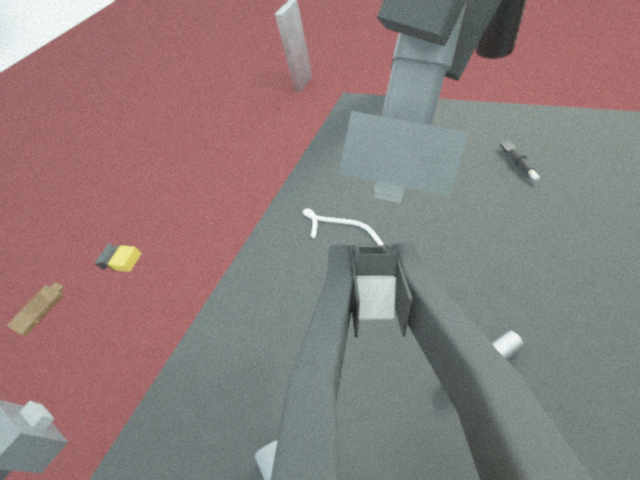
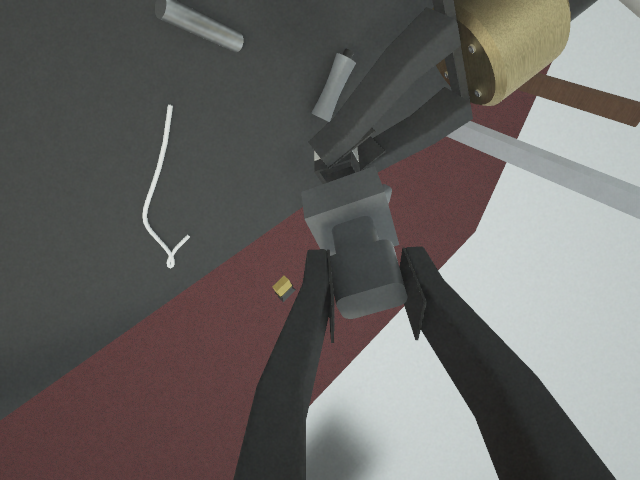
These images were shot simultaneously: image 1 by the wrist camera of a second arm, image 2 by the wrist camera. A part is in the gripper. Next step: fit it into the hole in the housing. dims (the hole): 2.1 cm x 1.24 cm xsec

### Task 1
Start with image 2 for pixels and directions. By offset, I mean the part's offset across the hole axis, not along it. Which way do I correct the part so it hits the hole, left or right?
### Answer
left

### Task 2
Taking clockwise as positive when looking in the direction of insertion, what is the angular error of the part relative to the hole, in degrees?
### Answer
7°

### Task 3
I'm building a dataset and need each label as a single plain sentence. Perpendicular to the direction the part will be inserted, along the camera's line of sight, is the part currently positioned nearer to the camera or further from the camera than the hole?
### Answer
It is positioned nearer to the camera.

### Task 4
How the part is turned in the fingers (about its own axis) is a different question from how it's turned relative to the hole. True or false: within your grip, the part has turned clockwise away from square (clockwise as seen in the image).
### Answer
False

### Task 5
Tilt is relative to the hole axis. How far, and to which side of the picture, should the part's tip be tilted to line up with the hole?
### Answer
6° to the right

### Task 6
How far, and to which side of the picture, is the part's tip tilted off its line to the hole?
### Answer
6° to the left

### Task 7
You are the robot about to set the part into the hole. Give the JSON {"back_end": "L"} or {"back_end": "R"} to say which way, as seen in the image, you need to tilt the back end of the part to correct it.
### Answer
{"back_end": "L"}

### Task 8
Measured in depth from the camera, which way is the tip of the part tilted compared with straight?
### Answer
Away from the camera

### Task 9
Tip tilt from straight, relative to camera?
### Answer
13° away from the camera.
